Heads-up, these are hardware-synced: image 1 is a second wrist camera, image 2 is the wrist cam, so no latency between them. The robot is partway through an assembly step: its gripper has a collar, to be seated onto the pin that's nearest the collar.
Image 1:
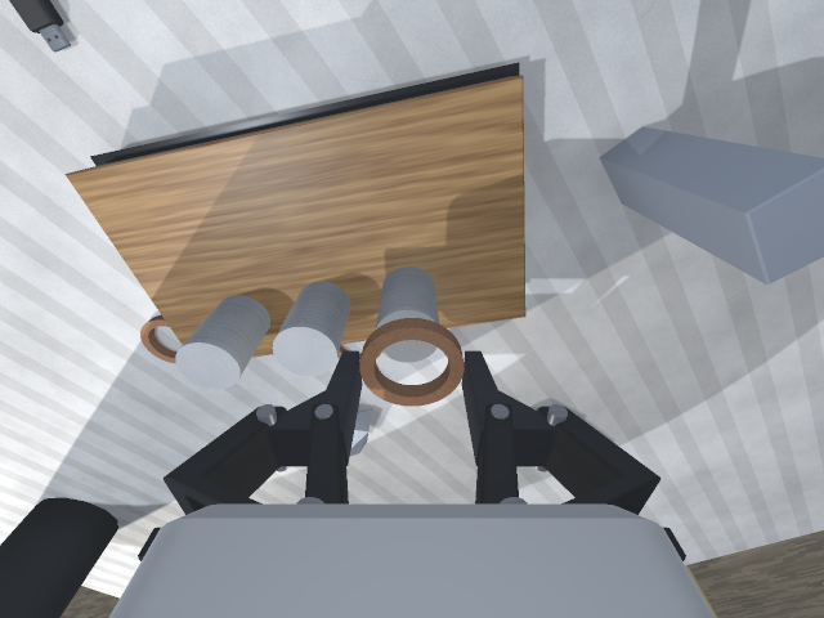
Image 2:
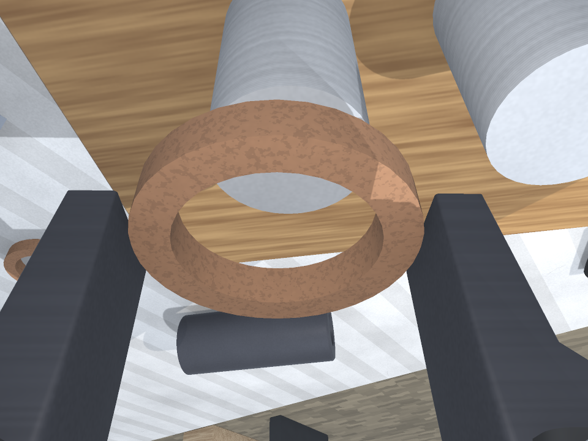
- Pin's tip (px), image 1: (407,337)
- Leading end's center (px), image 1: (412,358)
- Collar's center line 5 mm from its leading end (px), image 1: (412,368)
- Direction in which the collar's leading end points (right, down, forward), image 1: [0.00, -0.54, 0.84]
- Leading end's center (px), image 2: (277,212)
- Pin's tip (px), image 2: (289,158)
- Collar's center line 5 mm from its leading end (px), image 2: (277,242)
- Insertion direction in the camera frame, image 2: [-0.02, -0.76, 0.65]
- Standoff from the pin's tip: 11.3 mm
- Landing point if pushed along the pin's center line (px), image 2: (278,154)
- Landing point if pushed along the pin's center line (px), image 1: (412,339)
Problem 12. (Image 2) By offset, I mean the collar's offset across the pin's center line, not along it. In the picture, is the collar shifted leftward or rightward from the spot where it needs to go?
It's shifted leftward.
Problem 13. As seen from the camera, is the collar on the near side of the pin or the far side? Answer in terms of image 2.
near
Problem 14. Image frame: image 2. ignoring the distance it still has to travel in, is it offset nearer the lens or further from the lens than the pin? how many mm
nearer the lens, 0.8 mm
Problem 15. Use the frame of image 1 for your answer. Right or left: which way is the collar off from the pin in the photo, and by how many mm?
Right, 1.6 mm
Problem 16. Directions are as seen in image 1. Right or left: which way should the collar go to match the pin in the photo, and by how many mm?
Left, 1.6 mm
